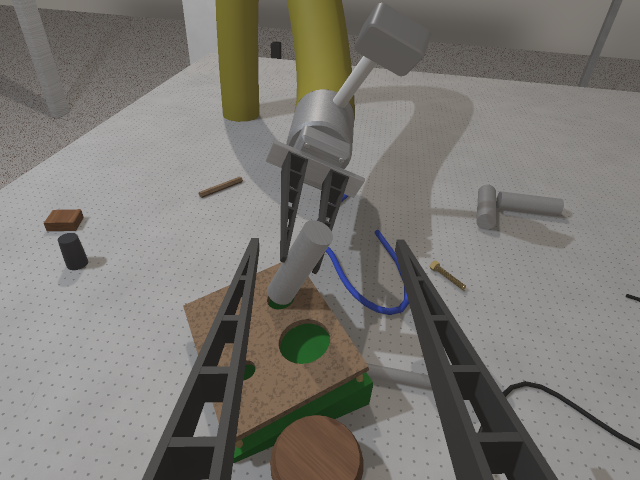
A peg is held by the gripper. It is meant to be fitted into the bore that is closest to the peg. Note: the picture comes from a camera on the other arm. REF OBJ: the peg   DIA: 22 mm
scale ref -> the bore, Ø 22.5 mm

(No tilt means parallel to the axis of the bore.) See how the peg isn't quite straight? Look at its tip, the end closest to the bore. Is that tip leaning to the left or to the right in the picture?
Left
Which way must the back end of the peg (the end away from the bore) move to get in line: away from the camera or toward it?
Away from the camera
